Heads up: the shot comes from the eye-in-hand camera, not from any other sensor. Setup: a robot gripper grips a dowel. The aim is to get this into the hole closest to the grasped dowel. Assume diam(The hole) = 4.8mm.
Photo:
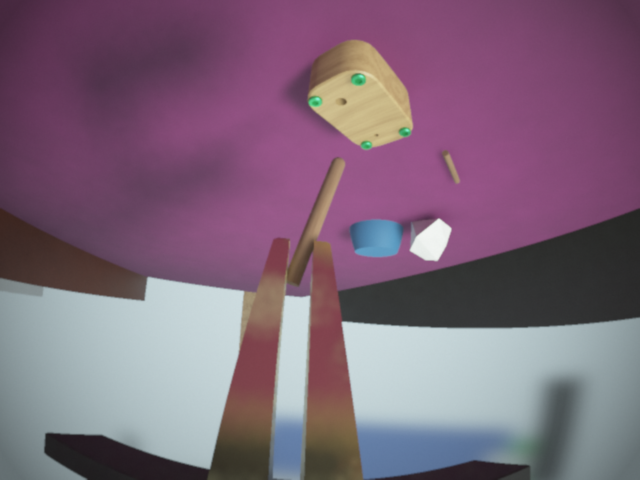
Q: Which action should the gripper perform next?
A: Swing the dowel's rear end 15° right and 7° to the far side, pivoting on its tip. Move the dowel 7 mm to the far side. Then guide it straight in.
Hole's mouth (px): [341, 101]
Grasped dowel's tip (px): [340, 159]
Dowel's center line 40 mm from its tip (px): [296, 270]
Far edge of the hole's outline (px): [341, 105]
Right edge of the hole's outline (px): [347, 102]
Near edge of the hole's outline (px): [341, 97]
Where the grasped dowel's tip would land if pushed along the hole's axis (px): [342, 90]
